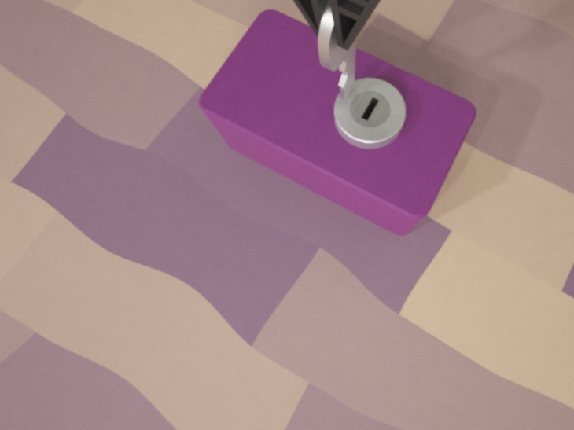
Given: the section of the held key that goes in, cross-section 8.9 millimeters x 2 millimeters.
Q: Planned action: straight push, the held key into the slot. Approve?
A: Not yet. Tilt the held key's top 3.9° away from the camera, pivoting on its tip. Move the held key 9.2 mm right and 5.9 mm towards the camera. Then push it straight in.
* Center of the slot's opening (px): (370,109)
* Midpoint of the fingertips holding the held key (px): (344,21)
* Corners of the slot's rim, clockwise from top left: (372,97), (379,100), (367,121), (360,117)
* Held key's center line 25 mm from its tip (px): (346,54)
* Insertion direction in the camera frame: [-0.02, 0.27, 0.96]
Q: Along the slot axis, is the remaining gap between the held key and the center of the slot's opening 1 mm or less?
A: Yes
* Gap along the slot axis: 0.3 mm
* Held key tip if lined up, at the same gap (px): (370,108)
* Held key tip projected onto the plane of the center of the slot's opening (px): (346,92)
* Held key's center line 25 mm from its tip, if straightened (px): (347,49)
